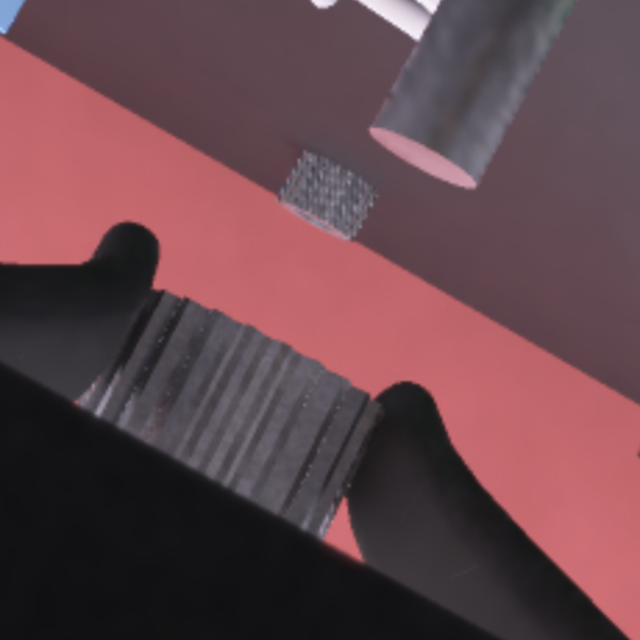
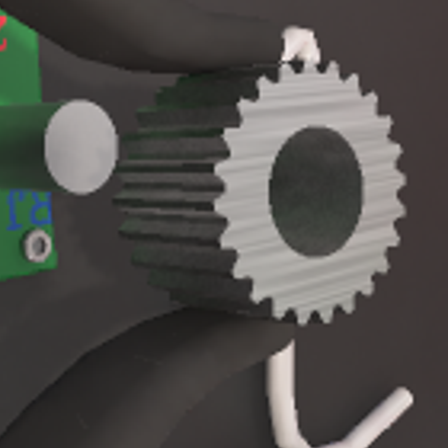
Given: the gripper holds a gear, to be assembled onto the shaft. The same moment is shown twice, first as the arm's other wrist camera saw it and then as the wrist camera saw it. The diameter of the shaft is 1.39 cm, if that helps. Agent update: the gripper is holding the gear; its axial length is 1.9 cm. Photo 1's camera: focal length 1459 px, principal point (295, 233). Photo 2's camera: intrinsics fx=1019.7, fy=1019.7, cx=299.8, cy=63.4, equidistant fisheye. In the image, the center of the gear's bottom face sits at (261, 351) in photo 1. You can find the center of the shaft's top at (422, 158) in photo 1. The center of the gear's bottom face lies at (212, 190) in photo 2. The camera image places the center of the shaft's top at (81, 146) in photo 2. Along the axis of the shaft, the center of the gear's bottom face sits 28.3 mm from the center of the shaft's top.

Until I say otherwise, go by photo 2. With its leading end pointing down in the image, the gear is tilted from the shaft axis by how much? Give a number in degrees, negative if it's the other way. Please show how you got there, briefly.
Leading end at (212, 190)
10 mm back along its center line: (263, 191)
If it were straight, that would be at (270, 191)
The difference has a component of 0.6 px up in the image
At about 8.19 px/mm, that's 0.6 / 8.19 = 0.1 mm
Its rear end leans asin(0.1 / 10) = 1° that way, so its leading end points down in the image
Answer: 1
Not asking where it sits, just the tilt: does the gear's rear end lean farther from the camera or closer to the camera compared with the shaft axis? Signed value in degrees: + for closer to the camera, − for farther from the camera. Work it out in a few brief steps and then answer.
If it were straight, the gear would be seen about 45° from end-on
It's seen about 39° from end-on
Its rear end leans 45 - 39 = 6° closer to the camera, so its leading end points farther from the camera
Answer: 6
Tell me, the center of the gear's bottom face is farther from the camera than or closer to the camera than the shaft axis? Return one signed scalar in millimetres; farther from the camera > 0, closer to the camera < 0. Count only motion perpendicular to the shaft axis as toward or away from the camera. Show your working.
Photo 2: leading end at (212, 190), shaft at (81, 146)
Photo 1: leading end at (261, 351), shaft at (422, 158)
Let g be the gap along the axis, d the offset away from photo 2's camera, and s the offset downward in photo 2
s ≈ 5.9 mm
In photo 2 it looks 16.7 mm out along the axis: 0.61 g + 0.79 d - 0.02 s = 16.7
In photo 1 it looks 27.5 mm out along the axis: 0.98 g + 0.17 d - 0.04 s = 27.5
Solving: g = 28.4 mm, d = -0.7 mm
Answer: -0.7
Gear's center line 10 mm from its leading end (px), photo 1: (220, 431)
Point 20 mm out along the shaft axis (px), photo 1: (339, 310)
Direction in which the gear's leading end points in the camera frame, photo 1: [0.45, -0.87, 0.20]
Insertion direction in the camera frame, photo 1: [0.48, -0.87, 0.09]
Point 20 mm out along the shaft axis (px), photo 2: (172, 145)
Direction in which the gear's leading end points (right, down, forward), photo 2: [-0.69, 0.08, 0.72]
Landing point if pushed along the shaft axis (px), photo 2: (78, 186)
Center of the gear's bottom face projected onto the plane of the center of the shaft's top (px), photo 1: (381, 132)
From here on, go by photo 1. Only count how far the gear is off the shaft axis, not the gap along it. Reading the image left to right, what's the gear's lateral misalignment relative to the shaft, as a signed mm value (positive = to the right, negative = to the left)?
-5.6 mm
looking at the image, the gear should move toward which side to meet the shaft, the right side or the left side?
the right side
